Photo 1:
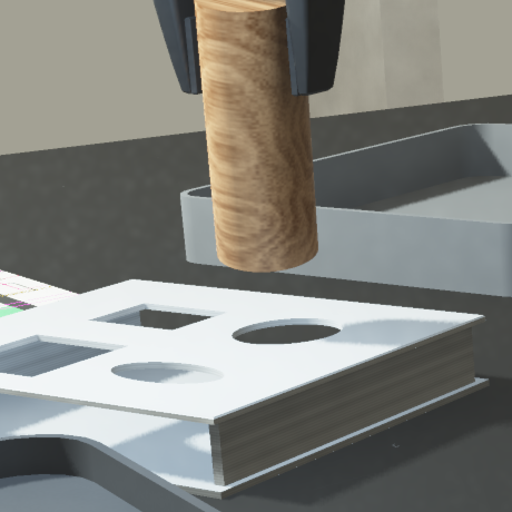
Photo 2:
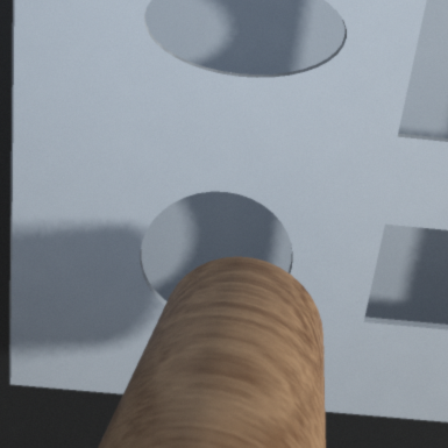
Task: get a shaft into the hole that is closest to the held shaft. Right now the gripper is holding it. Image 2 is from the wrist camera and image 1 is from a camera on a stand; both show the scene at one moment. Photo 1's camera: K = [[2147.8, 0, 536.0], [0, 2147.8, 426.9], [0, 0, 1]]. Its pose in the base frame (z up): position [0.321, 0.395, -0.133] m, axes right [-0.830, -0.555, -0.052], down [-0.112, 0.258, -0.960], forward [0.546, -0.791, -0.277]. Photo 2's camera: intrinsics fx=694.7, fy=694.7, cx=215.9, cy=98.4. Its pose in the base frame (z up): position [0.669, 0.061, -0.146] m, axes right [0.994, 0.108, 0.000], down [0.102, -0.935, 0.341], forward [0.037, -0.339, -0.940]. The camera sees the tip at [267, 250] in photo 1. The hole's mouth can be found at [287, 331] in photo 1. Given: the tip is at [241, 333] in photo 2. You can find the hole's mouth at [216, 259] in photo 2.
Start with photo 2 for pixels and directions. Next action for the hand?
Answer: Swing the shaft's rear end 8 degrees to the right and 11 degrees away from the viewer, pivoting on its tip. Shift the shaft 4.0 mm to the left. Then slide it straight in.
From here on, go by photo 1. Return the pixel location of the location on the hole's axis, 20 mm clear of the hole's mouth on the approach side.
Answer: [280, 254]
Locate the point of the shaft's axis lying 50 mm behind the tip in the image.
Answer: [253, 63]
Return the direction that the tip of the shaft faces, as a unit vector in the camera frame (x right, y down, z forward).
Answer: [0.01, 0.87, 0.49]
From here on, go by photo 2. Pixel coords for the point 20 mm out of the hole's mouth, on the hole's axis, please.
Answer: [216, 329]
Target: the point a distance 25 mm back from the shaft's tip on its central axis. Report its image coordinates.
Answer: [220, 433]
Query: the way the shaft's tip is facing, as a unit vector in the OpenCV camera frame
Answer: [0.14, -0.16, 0.98]
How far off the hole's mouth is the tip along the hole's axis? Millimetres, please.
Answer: 20.7 mm
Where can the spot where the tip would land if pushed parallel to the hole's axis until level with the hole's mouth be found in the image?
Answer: [237, 260]
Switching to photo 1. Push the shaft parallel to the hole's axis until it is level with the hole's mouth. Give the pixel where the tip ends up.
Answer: [274, 329]
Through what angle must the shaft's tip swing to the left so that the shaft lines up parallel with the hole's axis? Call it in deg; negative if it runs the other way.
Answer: -1
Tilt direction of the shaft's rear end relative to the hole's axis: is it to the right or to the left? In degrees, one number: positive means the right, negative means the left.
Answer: 1
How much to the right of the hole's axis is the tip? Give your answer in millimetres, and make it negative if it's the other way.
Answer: -3.2
